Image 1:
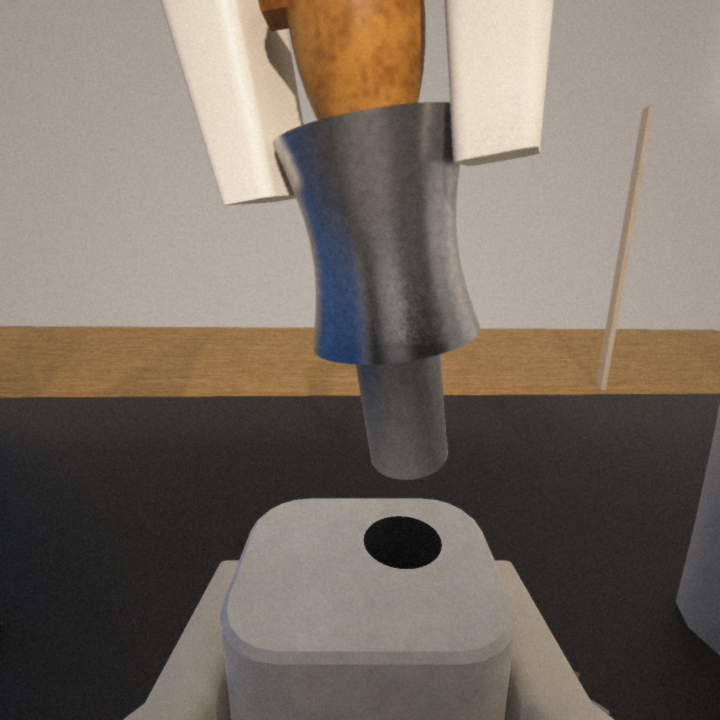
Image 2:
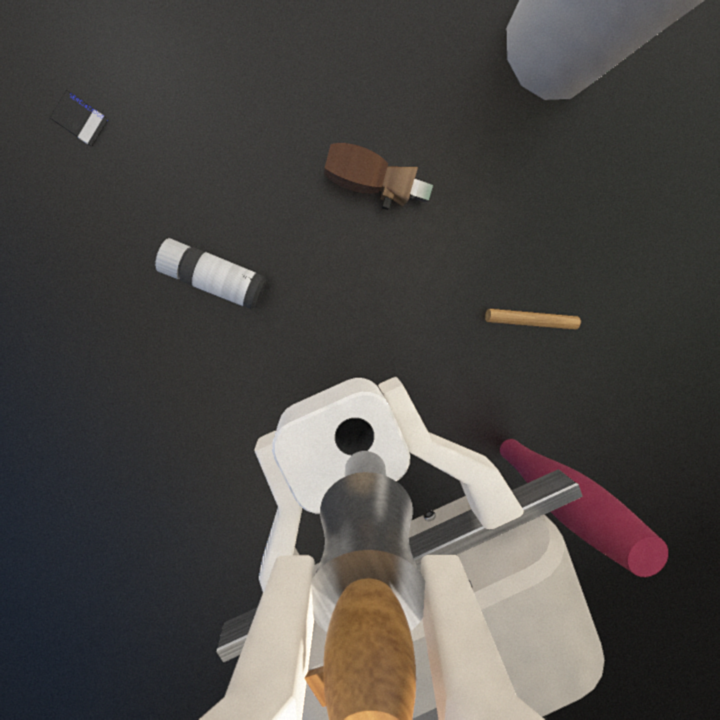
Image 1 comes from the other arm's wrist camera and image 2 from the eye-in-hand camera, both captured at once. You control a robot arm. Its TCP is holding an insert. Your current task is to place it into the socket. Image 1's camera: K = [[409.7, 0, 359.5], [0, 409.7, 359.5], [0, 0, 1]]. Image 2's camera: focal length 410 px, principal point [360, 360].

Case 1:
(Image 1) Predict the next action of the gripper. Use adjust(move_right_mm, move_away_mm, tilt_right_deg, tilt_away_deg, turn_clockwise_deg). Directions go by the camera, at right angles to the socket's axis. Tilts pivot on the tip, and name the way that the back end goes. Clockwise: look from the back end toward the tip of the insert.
adjust(-0.6, 3.1, 8, 6, 0)
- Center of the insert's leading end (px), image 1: [409, 456]
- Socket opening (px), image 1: [402, 540]
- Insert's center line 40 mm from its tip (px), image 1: [368, 122]
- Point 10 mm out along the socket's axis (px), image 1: [404, 481]
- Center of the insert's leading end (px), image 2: [365, 467]
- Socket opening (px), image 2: [354, 436]
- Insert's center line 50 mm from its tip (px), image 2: [369, 666]
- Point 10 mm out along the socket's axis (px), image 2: [357, 449]
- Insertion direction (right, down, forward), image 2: [-0.10, -0.16, 0.98]
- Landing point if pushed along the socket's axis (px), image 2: [359, 445]
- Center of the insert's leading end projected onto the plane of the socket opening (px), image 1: [405, 554]
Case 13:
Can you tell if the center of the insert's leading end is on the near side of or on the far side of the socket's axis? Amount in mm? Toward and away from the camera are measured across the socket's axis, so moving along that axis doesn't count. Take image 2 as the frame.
Far side, 3.0 mm
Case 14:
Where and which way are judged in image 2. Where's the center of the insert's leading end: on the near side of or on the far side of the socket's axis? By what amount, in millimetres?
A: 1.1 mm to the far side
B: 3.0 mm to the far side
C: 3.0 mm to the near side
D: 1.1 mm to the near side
B
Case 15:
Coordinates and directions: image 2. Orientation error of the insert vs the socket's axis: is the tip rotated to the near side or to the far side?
Near side
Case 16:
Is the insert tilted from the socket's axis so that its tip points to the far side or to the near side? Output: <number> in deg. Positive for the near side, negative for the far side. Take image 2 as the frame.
+7
